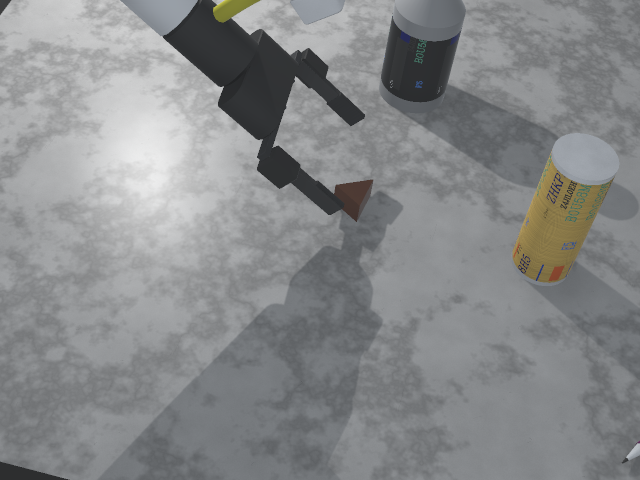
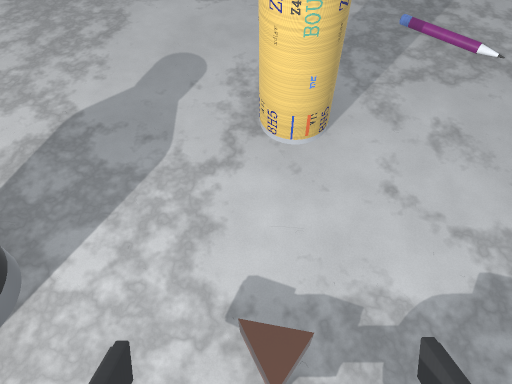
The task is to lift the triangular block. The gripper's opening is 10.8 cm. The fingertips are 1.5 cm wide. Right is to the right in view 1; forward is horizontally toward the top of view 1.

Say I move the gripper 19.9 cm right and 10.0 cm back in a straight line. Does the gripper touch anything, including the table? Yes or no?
Yes
